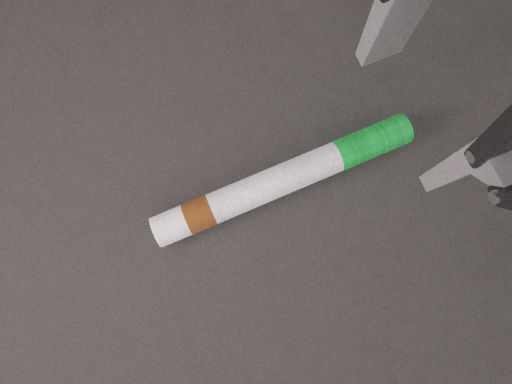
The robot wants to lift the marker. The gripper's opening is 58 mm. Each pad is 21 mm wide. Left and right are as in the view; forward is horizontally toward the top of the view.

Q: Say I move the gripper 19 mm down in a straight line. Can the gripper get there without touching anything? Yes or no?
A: Yes
